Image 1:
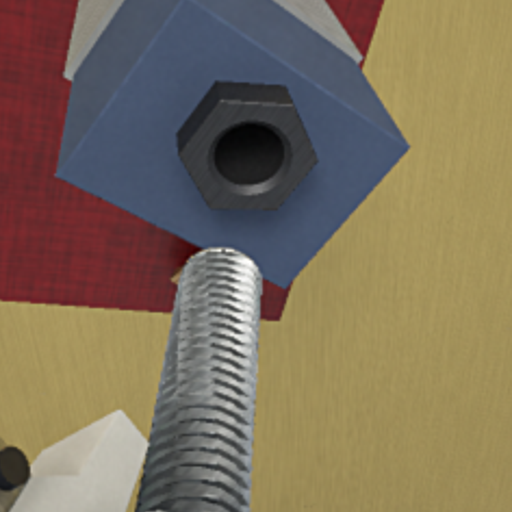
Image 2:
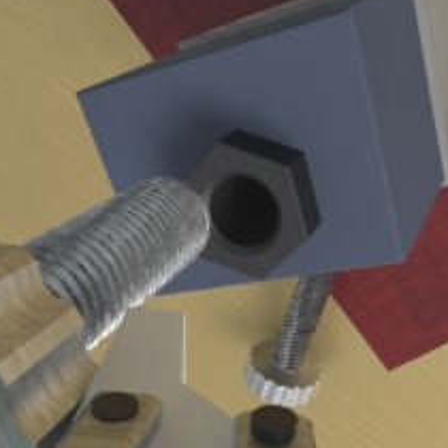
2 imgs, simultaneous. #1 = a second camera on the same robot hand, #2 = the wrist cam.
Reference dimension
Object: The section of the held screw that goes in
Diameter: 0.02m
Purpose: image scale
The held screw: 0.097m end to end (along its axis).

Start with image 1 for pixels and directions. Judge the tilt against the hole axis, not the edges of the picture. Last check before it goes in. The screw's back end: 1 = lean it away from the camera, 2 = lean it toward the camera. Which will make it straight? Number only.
1
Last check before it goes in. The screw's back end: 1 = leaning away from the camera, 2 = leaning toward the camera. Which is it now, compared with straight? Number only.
2
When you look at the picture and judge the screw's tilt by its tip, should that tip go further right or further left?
The tip should go further left.
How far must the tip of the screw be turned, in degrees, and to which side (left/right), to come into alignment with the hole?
9 degrees, left
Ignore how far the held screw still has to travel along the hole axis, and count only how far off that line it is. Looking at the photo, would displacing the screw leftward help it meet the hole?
No
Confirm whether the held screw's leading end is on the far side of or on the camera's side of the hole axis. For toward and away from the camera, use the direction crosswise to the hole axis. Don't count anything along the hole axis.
far side
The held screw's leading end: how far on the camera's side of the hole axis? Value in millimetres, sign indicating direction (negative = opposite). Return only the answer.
-6.0
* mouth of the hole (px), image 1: (250, 158)
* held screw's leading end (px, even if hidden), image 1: (221, 278)
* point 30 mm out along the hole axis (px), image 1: (265, 215)
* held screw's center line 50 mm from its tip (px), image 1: (201, 442)
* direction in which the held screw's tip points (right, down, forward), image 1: [-0.06, -0.52, 0.85]
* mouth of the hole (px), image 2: (240, 214)
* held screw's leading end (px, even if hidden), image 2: (169, 220)
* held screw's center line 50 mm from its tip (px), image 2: (59, 297)
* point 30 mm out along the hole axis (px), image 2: (195, 257)
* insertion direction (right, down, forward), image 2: [0.35, -0.54, 0.77]
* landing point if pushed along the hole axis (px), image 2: (242, 162)
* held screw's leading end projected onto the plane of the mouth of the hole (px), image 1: (207, 185)
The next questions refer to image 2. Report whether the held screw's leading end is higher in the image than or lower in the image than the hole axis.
higher
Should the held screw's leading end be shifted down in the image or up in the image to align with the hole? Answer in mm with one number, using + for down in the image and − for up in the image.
15.0
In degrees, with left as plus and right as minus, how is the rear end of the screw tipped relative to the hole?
-6°
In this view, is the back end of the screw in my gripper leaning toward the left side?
No
